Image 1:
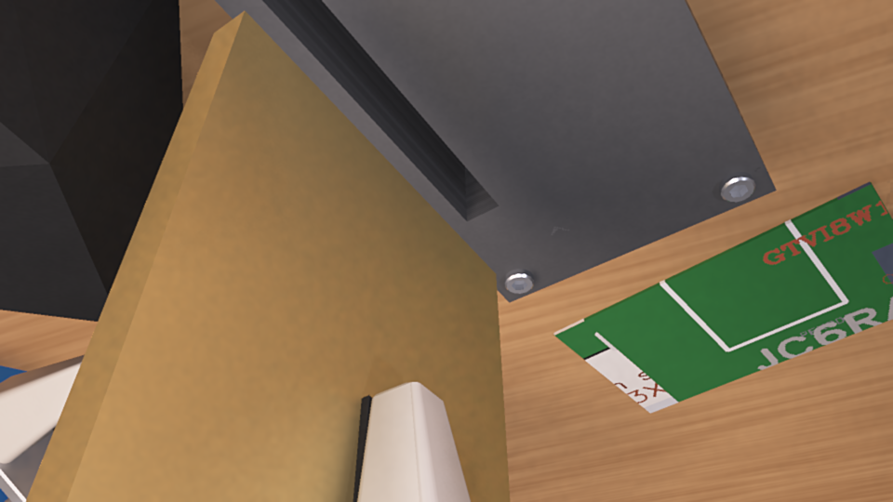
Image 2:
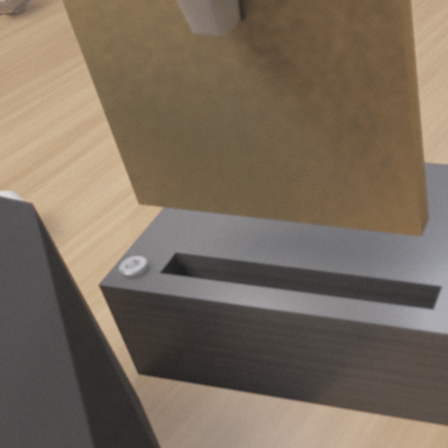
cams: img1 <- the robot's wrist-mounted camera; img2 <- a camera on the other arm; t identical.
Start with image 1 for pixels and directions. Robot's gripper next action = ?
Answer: It's lined up and straight, so slide it straight in.
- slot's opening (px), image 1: (384, 103)
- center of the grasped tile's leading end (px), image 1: (376, 170)
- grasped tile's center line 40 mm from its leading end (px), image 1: (352, 413)
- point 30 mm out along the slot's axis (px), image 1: (372, 236)
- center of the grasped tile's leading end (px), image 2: (279, 212)
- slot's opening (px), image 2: (297, 279)
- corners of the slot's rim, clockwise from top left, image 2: (175, 252), (442, 286), (433, 310), (159, 273)
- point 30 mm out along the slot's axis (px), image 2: (268, 154)
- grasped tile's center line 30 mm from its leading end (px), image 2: (245, 67)
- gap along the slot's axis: 17.0 mm
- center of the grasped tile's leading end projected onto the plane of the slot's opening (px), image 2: (295, 279)
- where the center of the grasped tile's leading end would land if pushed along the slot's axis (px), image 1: (382, 101)
